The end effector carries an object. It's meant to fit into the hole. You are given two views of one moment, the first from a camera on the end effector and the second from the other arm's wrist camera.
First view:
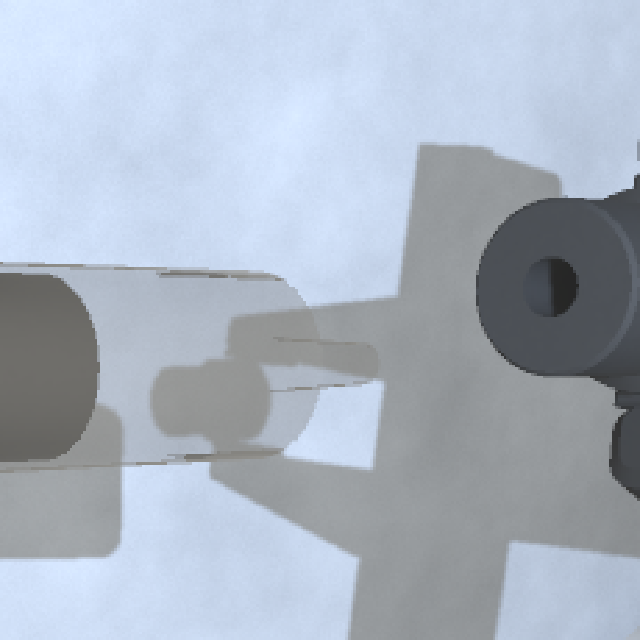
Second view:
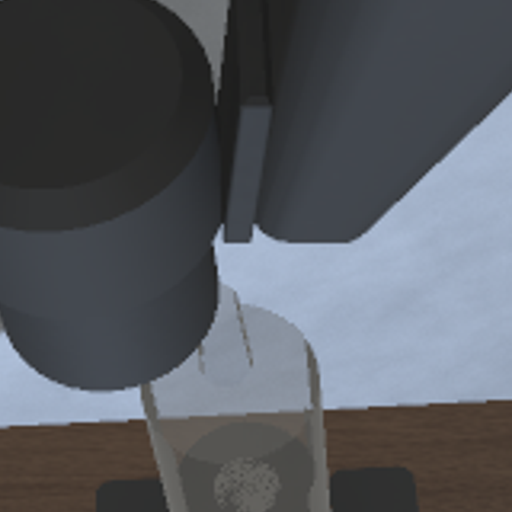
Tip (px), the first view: [363, 363]
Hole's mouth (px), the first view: [550, 287]
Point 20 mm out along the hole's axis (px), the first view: [386, 282]
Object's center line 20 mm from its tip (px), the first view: [181, 365]
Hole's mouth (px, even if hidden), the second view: [110, 296]
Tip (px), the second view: [216, 302]
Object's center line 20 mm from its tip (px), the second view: [235, 420]
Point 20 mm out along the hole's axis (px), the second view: [144, 427]
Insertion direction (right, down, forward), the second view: [-0.14, -0.55, -0.82]
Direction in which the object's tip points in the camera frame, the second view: [-0.14, -0.55, -0.82]
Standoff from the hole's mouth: 14.1 mm
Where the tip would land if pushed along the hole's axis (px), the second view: [199, 200]
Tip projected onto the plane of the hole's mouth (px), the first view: [474, 362]
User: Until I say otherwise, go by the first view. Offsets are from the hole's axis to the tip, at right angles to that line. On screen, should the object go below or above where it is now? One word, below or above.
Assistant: above
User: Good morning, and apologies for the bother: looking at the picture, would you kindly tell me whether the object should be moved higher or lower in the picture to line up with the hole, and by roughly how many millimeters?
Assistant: Higher, by 6.5 mm
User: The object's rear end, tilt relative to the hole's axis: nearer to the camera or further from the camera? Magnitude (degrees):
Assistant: 0°
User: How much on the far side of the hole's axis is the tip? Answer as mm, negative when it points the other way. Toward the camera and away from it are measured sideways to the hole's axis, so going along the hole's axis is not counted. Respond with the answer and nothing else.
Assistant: 7.1
